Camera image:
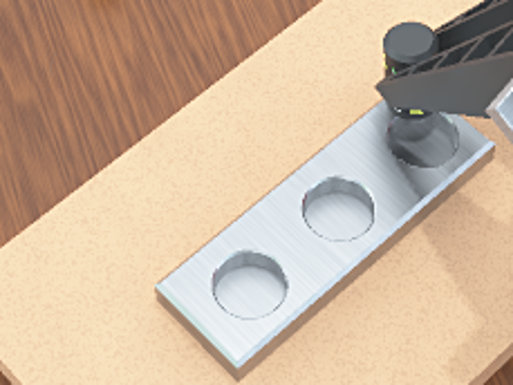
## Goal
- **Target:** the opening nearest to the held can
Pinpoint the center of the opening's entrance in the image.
(423, 137)

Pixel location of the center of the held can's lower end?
(412, 102)

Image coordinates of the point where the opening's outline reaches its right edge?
(457, 141)

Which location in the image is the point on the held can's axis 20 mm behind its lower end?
(411, 69)

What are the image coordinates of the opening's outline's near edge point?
(420, 166)

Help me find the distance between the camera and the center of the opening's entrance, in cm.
67.1 cm

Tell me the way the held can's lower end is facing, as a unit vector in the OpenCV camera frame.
[0.09, 0.71, 0.69]

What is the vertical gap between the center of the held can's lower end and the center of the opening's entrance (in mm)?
1.1

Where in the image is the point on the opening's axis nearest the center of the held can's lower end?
(423, 135)

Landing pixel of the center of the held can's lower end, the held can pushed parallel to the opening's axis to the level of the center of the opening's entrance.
(412, 103)

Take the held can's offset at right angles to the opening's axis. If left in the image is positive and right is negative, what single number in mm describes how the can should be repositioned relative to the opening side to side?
-5.3 mm

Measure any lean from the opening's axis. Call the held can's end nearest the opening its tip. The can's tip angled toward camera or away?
toward

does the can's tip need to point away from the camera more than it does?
yes

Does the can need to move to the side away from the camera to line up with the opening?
No

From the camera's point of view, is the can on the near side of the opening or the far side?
The far side.

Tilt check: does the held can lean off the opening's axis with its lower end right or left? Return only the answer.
right
